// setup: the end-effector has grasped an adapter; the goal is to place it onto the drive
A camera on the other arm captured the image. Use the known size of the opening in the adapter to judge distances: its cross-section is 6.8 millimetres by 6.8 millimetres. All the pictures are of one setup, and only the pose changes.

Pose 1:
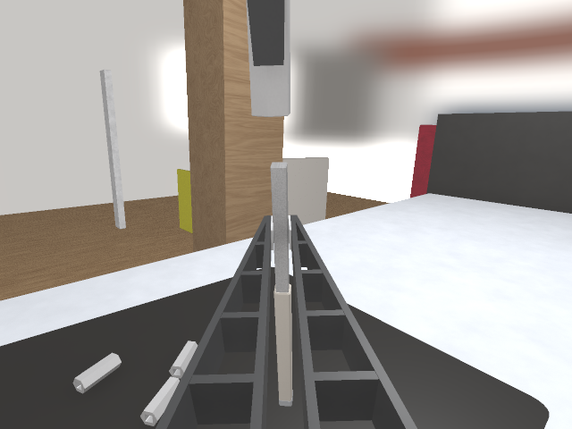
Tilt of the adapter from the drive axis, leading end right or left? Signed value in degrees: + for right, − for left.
-1
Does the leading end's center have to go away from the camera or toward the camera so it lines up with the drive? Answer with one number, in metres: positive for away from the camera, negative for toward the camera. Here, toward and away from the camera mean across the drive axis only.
-0.0005
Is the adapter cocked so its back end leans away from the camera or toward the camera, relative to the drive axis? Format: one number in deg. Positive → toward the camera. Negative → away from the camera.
-7
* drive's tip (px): (279, 165)
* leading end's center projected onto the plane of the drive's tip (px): (273, 164)
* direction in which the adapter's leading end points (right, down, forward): [0.01, 0.92, 0.39]

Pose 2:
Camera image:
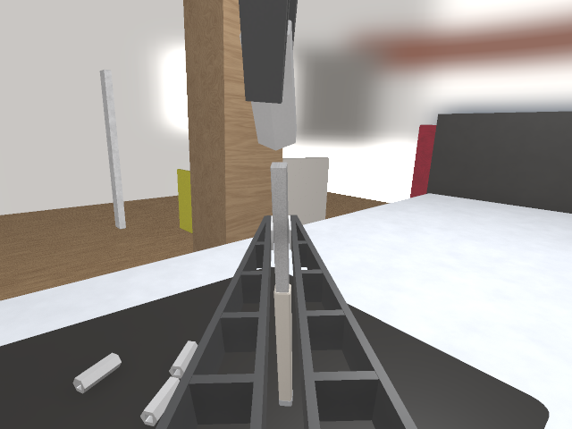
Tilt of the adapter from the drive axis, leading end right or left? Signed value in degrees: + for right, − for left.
+4
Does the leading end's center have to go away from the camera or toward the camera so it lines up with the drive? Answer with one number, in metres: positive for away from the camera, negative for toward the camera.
+0.0064
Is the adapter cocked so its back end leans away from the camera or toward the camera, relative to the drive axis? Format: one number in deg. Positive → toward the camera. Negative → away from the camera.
+24
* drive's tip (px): (279, 165)
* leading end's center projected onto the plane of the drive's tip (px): (278, 171)
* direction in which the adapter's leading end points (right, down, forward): [0.07, 0.58, 0.81]

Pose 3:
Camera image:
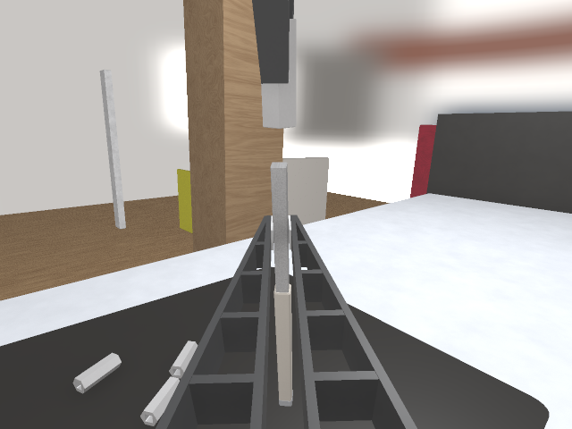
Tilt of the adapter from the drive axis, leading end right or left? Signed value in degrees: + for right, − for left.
0
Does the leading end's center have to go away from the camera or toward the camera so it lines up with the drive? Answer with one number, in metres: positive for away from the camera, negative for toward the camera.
-0.0121
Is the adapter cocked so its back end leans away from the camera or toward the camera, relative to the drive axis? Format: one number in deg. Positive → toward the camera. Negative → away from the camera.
-5
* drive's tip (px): (279, 165)
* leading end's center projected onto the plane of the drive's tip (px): (280, 155)
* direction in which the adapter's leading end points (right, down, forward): [0.02, 0.90, 0.43]
